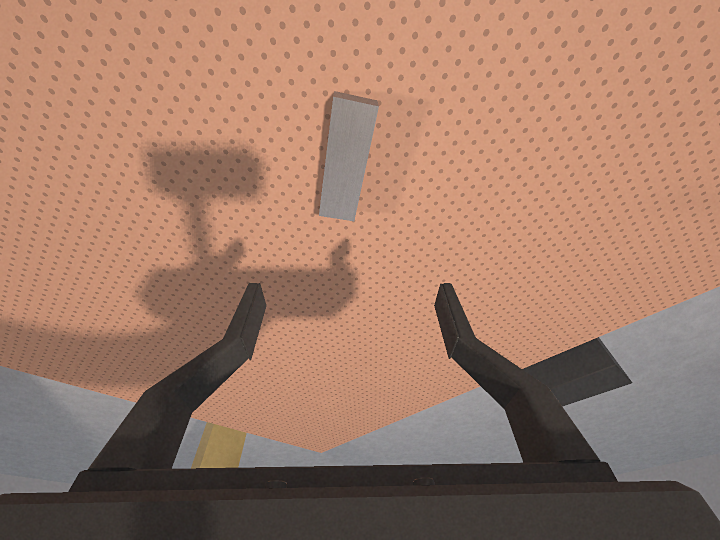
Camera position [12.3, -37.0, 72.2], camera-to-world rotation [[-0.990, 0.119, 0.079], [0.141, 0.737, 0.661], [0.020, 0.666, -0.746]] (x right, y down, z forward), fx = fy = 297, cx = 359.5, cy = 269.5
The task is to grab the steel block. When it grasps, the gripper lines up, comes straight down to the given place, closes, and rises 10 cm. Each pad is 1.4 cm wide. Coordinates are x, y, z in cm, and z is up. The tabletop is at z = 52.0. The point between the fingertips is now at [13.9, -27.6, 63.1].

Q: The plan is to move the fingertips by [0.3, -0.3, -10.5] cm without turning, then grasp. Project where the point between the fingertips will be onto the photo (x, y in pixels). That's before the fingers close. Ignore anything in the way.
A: [346, 183]

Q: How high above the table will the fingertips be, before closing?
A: 0.6 cm

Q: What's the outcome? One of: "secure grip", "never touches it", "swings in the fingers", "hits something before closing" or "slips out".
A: secure grip
